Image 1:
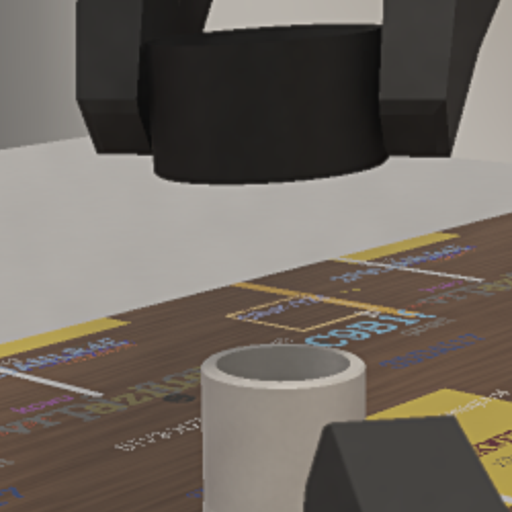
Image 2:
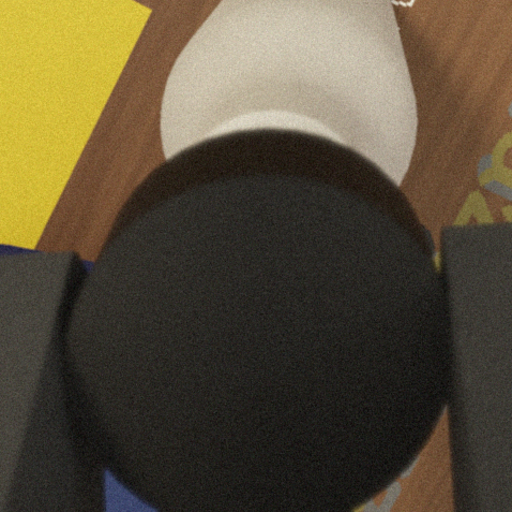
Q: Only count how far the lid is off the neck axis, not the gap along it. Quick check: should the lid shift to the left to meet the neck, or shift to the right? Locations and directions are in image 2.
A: It should shift to the left.
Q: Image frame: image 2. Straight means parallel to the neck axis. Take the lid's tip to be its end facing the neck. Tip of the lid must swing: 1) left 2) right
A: 2
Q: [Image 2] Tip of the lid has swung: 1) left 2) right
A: 1
